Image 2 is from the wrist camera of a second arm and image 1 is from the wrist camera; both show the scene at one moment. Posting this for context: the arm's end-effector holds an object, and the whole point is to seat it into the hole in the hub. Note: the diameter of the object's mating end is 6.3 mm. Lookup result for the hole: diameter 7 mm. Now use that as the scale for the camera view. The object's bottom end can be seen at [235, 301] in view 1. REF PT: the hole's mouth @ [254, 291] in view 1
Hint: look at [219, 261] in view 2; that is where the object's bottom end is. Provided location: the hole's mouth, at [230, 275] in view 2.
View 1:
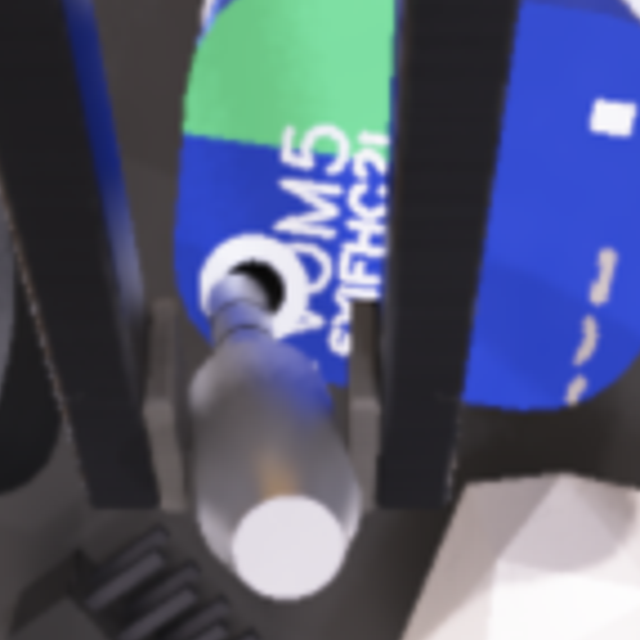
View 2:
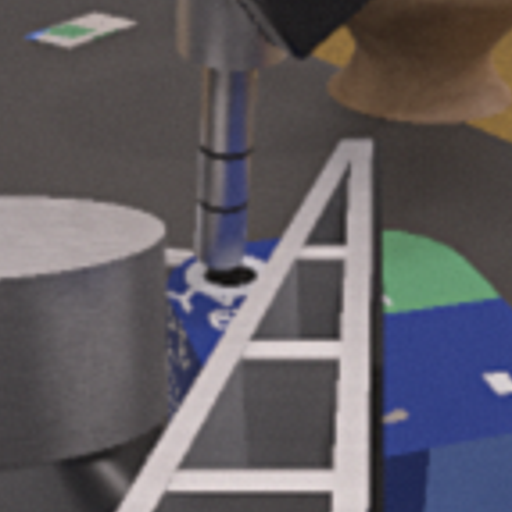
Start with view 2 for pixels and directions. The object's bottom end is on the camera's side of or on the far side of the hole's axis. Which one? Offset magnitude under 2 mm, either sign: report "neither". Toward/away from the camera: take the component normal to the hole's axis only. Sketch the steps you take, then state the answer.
View 2: leading end at [219, 261], hole at [230, 275]
View 1: leading end at [235, 301], hole at [254, 291]
Let g be the gap along the axis, d the offset away from view 2's camera, and s the offset to the right in view 2
s ≈ -1.4 mm
In view 2 it looks 1.9 mm out along the axis: 0.89 g + 0.46 d = 1.9
In view 1 it looks -1.8 mm across the axis (right is positive): -0.96 d + 0.27 s = -1.8
Solving: g = 1.4 mm, d = 1.5 mm
Final answer: neither

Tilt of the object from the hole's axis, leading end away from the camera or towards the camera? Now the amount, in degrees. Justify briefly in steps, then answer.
If it were straight, the object would be seen about 63° from end-on
It's seen about 57° from end-on
Its tail end leans 63 - 57 = 6° towards the camera, so its leading end points away from the camera
Final answer: away, 6°

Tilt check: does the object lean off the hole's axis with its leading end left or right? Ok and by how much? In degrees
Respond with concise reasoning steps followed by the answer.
Leading end at [219, 261]
30 mm back along its center line: [231, 47]
If it were straight, that would be at [219, 37]
The difference has a component of 12.0 px right
At about 8.56 px/mm, that's 12.0 / 8.56 = 1.4 mm
Its tail end leans asin(1.4 / 30) = 3° that way, so its leading end points left
Final answer: left, 3°
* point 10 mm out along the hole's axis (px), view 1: [250, 323]
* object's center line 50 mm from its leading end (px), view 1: [279, 504]
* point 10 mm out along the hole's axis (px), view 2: [230, 205]
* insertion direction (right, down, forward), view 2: [-0.05, 0.90, 0.44]
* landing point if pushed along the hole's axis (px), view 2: [219, 270]
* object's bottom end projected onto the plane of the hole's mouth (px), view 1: [236, 297]

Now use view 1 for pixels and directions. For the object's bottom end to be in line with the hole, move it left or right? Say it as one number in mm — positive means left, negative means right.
-1.8

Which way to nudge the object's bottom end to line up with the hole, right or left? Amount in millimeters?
right, 1.8 mm
